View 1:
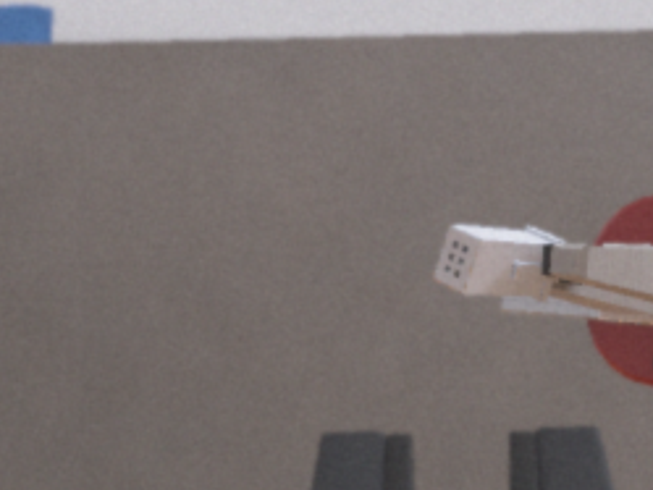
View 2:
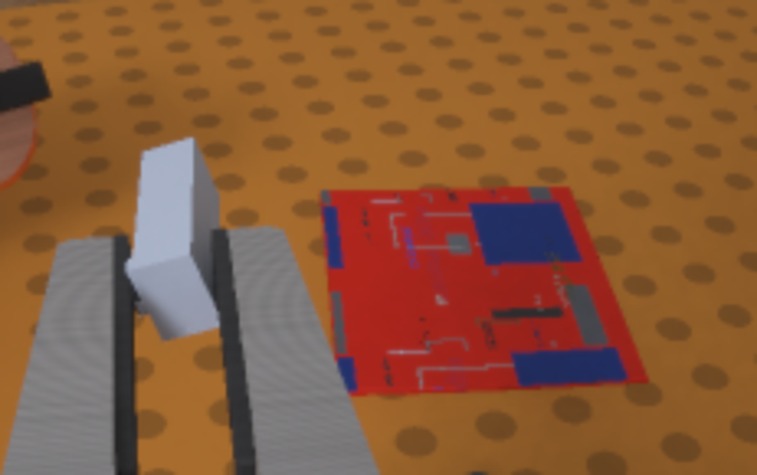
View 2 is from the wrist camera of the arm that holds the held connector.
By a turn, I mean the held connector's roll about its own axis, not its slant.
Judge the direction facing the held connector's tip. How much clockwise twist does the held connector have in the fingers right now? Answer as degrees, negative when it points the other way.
+18

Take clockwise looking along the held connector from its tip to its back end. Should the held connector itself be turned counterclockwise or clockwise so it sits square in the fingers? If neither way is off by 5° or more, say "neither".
counterclockwise

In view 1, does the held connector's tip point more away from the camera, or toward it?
toward

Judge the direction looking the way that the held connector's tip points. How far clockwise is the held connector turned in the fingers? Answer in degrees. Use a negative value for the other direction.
-18

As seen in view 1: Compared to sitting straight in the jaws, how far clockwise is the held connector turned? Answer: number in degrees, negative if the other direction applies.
+18
